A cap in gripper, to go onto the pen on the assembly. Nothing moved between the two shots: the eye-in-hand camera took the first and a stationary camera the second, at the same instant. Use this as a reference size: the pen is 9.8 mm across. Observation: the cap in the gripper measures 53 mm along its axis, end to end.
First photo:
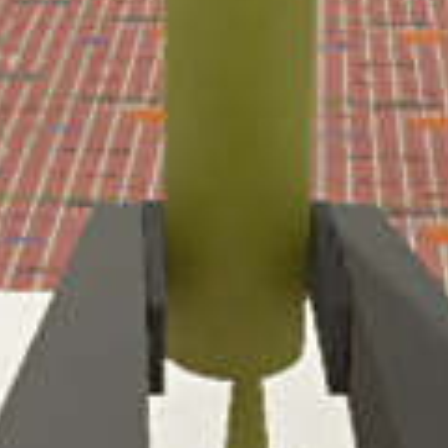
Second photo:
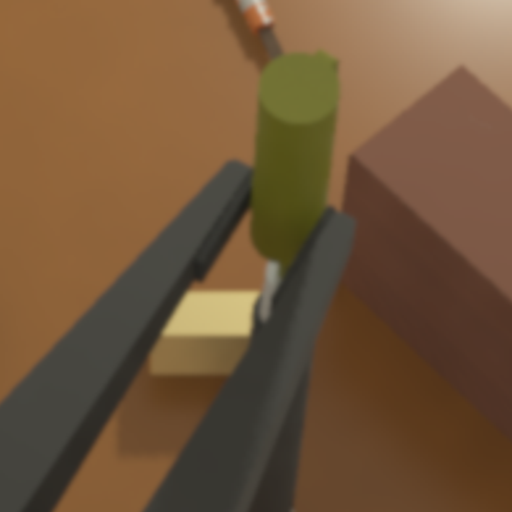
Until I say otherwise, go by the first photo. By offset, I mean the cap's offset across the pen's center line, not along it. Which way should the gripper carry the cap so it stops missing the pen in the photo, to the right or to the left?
It should carry it to the right.
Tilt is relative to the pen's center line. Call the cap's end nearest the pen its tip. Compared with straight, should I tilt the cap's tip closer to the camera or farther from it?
Closer to the camera.
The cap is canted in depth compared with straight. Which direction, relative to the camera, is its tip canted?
Away from the camera
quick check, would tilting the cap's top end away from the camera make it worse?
no
